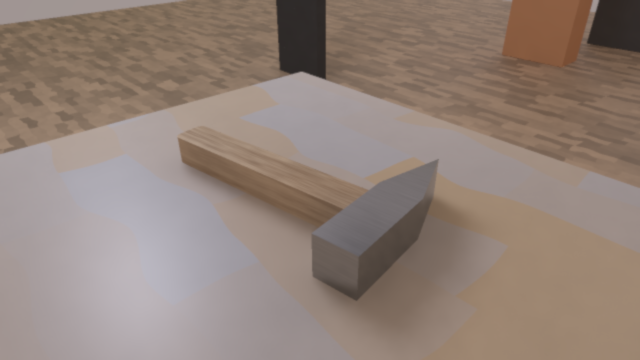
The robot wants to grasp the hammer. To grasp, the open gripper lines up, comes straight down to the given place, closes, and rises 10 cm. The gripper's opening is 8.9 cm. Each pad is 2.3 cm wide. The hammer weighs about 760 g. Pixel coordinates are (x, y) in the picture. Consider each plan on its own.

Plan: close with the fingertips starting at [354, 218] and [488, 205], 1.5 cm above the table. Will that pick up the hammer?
No

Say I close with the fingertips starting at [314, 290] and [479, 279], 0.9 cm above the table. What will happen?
It slips out as the fingers close.
